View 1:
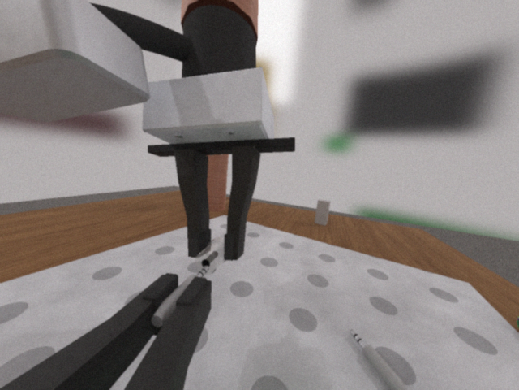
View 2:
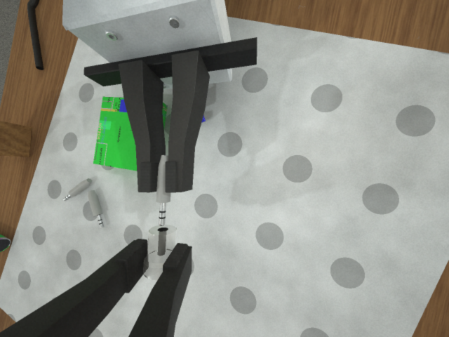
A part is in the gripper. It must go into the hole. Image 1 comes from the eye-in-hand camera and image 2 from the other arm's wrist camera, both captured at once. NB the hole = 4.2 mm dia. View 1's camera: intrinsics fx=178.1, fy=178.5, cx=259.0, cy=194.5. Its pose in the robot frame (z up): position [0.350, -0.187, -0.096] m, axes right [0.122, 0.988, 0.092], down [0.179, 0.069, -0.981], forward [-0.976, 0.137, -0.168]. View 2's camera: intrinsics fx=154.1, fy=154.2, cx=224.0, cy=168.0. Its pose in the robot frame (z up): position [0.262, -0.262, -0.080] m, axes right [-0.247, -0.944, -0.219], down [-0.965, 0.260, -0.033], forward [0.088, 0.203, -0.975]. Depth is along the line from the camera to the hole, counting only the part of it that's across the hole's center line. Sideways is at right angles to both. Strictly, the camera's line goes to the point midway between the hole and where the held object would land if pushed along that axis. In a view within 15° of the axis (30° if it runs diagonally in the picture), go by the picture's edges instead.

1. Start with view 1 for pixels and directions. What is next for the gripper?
Shift the part 2.4 mm left. Then slide it straight in.
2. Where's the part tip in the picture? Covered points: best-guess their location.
x=207, y=267
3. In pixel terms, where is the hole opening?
x=205, y=263
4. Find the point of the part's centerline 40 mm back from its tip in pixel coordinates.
x=158, y=319
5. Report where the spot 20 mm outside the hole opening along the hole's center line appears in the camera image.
x=186, y=282
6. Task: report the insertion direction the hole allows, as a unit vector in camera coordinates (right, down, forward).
[0.20, -0.12, 0.97]
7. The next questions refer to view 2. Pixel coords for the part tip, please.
x=161, y=225
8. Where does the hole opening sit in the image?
x=163, y=229
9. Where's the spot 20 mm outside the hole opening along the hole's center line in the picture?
x=165, y=194
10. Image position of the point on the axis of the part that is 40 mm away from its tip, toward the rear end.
x=166, y=157
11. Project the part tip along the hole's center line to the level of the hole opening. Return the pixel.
x=161, y=228
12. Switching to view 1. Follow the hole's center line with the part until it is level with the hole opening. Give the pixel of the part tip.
x=208, y=266
